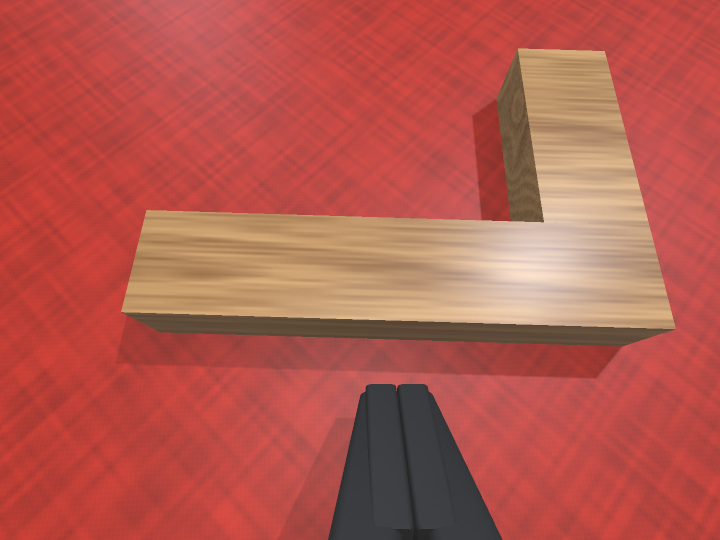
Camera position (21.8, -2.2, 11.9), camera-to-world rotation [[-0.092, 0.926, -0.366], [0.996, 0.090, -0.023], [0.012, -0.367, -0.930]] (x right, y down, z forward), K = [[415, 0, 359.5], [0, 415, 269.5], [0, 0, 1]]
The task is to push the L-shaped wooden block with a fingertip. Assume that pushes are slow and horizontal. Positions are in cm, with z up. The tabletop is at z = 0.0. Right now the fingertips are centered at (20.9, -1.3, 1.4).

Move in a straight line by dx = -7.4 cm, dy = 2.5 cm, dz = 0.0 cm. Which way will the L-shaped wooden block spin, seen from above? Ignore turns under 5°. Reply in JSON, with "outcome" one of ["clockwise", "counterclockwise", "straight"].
{"outcome": "straight"}

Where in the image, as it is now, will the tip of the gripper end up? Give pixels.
(490, 153)

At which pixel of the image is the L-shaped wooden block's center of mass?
(452, 235)

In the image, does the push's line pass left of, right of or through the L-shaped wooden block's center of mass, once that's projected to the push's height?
Through it

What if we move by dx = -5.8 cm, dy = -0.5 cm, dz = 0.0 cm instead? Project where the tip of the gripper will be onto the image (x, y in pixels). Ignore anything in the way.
(389, 190)
